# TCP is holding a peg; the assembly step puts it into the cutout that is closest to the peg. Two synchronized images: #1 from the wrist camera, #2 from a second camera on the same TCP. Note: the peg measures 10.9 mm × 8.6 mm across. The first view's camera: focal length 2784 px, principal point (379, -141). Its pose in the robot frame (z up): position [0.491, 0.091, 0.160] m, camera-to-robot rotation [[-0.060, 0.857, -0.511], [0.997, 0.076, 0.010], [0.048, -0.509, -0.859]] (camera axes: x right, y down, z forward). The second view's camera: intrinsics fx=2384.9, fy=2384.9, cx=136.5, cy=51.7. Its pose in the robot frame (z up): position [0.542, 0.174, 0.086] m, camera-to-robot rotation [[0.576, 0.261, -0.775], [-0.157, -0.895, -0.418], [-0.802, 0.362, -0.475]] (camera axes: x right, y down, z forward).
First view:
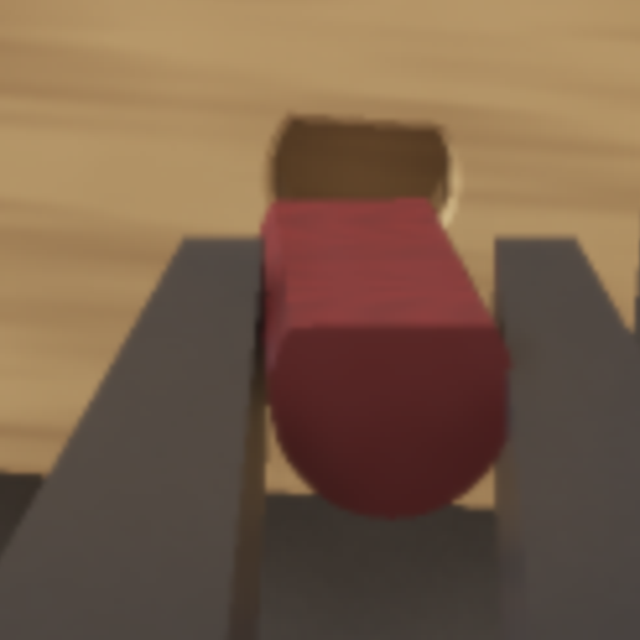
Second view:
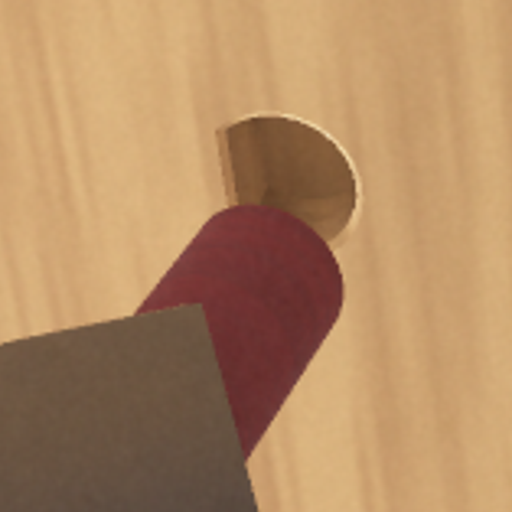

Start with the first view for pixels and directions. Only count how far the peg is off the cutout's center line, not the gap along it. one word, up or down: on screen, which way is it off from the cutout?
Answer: down

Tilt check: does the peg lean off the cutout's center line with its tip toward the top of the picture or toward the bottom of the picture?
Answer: Down

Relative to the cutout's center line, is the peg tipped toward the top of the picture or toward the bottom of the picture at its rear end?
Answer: Up

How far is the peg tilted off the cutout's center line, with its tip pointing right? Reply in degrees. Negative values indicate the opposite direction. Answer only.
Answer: -3.3

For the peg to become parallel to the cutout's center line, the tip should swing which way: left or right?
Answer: Right

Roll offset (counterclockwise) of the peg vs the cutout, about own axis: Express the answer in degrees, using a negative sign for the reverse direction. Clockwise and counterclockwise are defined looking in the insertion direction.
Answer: 4.4

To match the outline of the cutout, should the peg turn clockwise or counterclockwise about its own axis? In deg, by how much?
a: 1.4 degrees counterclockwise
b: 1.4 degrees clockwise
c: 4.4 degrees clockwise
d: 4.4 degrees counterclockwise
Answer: c
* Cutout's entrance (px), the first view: (361, 178)
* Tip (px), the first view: (350, 253)
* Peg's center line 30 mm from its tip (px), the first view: (381, 356)
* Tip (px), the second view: (265, 278)
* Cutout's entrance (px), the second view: (276, 189)
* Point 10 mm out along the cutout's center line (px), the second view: (244, 263)
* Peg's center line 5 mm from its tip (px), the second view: (238, 315)
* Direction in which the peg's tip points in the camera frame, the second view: [0.39, -0.40, 0.83]
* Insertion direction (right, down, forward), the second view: [0.27, -0.45, 0.85]
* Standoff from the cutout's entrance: 11.1 mm
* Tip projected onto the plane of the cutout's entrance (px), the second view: (300, 194)
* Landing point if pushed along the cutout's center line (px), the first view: (352, 203)
